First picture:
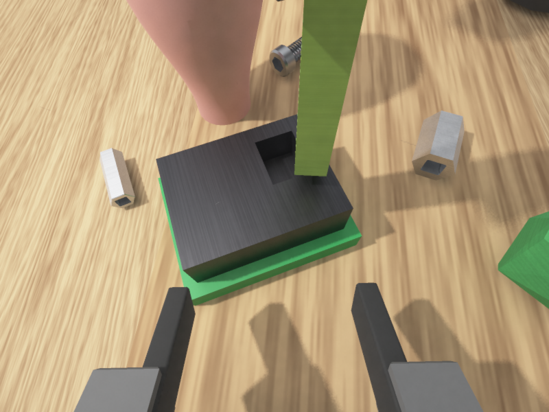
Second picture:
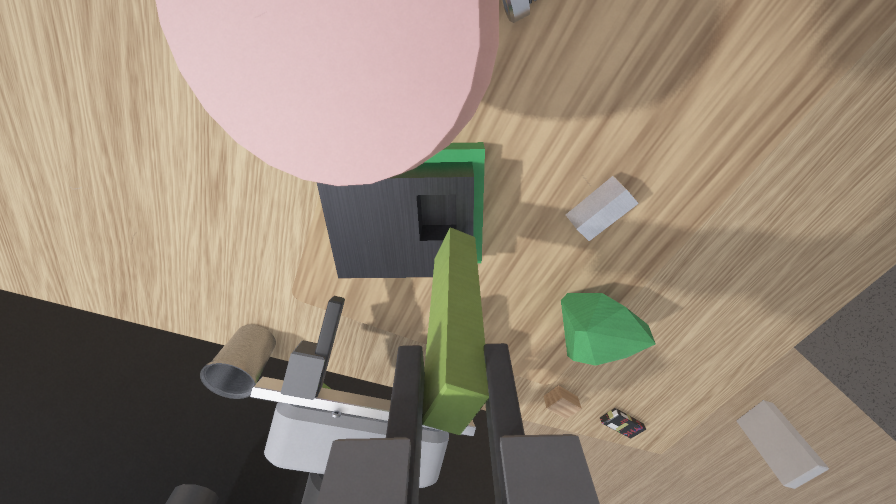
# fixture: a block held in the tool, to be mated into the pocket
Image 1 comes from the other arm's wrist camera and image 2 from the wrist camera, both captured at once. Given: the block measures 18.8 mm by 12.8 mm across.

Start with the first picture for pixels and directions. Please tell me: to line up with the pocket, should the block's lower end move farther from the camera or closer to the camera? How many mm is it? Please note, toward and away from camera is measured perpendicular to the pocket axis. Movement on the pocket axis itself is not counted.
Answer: farther, 6 mm
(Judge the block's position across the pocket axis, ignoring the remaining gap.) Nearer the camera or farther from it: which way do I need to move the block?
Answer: Farther from it.
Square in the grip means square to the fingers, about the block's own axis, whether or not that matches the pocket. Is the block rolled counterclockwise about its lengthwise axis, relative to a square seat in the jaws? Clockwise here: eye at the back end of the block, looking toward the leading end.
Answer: no
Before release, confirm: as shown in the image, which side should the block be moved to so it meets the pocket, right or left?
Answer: Left
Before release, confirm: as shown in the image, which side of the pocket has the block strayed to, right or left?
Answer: Right
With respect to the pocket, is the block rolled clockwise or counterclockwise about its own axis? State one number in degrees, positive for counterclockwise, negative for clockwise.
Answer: -25
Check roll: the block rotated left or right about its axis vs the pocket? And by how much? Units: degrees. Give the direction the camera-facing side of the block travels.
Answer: left, 25 degrees
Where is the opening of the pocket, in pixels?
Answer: (282, 156)
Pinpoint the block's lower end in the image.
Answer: (310, 157)
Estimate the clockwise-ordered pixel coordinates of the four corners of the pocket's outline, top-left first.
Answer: (254, 142), (291, 130), (312, 171), (273, 184)
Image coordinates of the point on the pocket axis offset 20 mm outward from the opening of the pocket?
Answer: (282, 127)
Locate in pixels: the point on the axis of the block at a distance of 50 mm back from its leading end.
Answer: (324, 50)
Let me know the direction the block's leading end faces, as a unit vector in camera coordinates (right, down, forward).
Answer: [0.05, 0.44, 0.90]
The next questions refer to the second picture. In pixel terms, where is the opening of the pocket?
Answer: (437, 218)
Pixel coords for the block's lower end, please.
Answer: (454, 247)
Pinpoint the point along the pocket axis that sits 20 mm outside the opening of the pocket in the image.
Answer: (435, 238)
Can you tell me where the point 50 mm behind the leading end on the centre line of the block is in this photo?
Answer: (454, 317)
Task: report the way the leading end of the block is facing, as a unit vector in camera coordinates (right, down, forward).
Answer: [0.02, -0.52, 0.85]
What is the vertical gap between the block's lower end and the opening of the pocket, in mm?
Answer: 9 mm
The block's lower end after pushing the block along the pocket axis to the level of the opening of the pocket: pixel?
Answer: (454, 237)
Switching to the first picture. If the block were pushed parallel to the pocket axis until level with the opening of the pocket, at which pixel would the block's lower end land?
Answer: (309, 169)
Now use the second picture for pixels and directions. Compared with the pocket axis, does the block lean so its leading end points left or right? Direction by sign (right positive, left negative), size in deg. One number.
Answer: 0
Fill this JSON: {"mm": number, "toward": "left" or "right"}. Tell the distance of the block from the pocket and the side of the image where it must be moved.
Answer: {"mm": 9, "toward": "left"}
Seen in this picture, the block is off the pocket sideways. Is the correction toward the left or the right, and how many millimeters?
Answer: Toward the left, 9 mm
